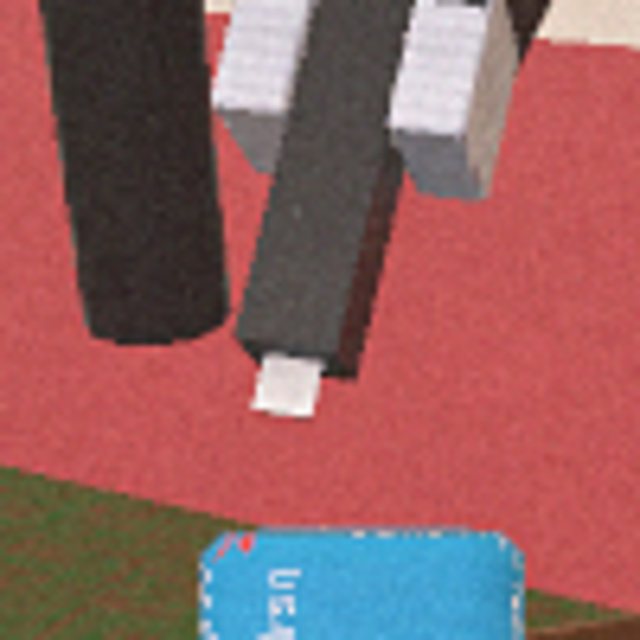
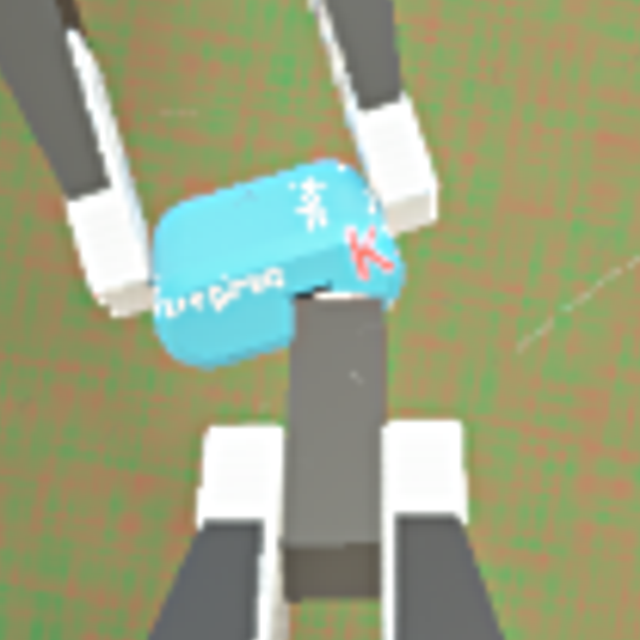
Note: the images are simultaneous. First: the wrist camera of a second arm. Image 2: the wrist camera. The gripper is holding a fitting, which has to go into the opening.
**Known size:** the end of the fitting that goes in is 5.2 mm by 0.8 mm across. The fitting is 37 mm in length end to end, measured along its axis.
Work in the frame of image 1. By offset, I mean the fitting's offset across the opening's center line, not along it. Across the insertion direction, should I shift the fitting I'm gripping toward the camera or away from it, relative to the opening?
I should shift it away from the camera.
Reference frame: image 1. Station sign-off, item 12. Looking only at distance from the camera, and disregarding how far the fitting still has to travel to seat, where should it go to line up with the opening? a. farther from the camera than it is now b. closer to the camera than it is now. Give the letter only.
a
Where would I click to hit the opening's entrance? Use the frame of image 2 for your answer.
(311, 293)
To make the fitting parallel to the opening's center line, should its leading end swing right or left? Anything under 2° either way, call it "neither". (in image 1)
Right
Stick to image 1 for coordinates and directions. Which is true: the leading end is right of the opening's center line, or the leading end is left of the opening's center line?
Left
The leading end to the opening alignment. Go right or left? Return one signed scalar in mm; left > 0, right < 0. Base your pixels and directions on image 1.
-3.2
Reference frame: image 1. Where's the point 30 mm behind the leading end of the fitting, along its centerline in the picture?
(362, 83)
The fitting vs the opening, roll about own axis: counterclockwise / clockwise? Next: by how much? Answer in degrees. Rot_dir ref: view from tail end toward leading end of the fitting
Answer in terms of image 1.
Can't tell exactly from this view: somewhere between 28.0° clockwise and 4.0° counterclockwise. A closer look or another angle would help.
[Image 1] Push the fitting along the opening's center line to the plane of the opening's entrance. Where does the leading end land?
(284, 536)
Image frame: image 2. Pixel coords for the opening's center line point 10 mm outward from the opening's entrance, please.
(320, 326)
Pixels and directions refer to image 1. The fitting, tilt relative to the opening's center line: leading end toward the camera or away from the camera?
Toward
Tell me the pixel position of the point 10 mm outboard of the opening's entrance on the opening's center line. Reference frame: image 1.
(321, 415)
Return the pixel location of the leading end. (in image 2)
(342, 295)
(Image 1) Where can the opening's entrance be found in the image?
(323, 533)
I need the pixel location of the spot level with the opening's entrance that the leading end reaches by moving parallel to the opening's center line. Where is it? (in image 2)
(331, 264)
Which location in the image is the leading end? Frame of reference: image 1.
(282, 414)
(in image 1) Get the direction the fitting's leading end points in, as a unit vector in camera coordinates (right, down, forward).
[-0.21, 0.96, -0.16]
